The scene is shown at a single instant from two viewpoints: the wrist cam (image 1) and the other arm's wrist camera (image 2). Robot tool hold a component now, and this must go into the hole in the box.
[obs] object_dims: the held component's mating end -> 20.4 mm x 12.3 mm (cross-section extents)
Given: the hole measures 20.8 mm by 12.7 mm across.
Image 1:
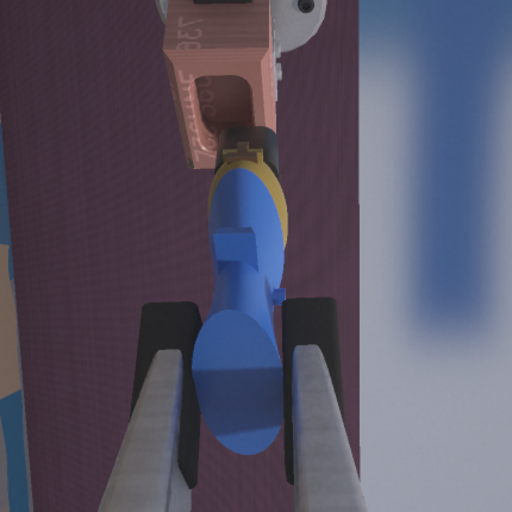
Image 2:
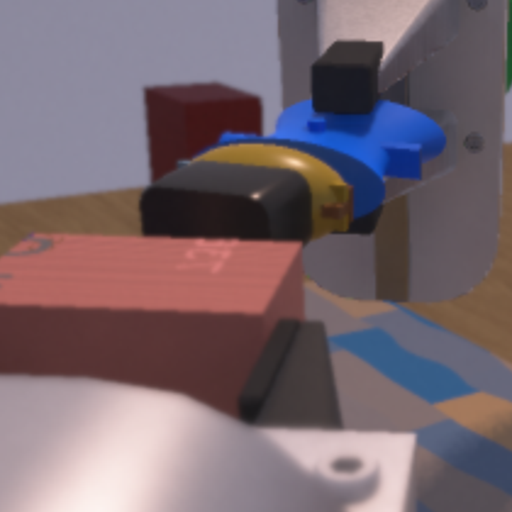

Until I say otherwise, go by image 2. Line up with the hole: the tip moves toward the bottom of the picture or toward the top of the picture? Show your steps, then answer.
Tip at [205, 232], hole at [185, 316]
Gap along the axis ≈ 15.2 mm
Pushed straight in, it lands at [173, 270]
Its miss has a component of 45.6 px toward the top of the picture
Scale that way ≈ 7.45 px/mm
Offset = 45.6 / 7.45 = 6.1 mm
Answer: Down
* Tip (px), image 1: [250, 168]
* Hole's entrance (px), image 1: [223, 116]
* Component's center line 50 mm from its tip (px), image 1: [242, 334]
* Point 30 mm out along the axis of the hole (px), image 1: [219, 218]
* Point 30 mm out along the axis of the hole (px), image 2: [240, 240]
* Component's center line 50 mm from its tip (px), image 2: [336, 148]
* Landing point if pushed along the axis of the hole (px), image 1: [251, 119]
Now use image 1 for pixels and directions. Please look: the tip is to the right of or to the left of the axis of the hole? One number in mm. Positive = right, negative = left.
6.2
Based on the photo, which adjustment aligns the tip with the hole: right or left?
Left
